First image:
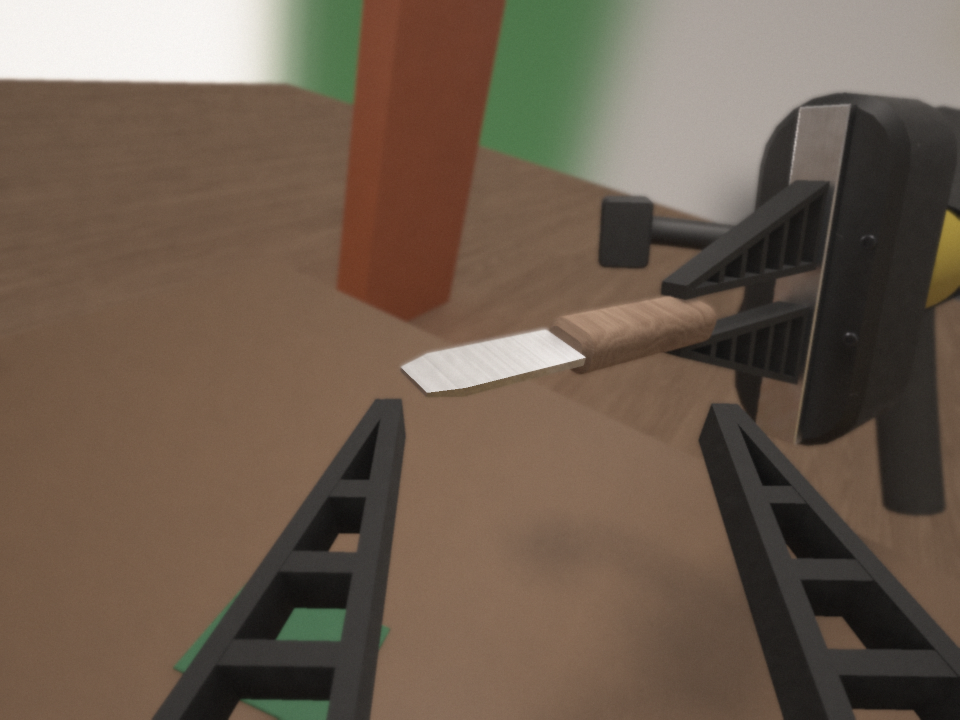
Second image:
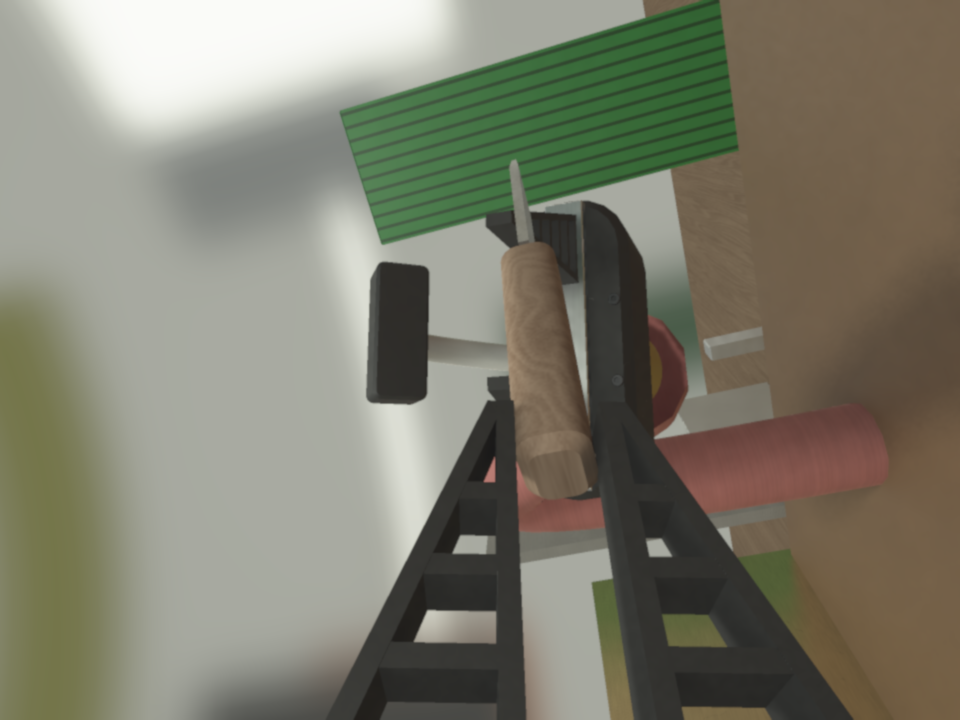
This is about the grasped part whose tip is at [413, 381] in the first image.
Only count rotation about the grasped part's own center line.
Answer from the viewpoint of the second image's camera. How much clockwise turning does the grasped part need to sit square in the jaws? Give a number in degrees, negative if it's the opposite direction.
16
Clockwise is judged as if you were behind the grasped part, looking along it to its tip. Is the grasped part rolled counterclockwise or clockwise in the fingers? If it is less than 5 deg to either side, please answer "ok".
counterclockwise
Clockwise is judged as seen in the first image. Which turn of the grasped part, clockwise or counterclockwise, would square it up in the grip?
counterclockwise
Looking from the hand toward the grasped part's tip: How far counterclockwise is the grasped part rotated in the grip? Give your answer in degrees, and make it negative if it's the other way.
16
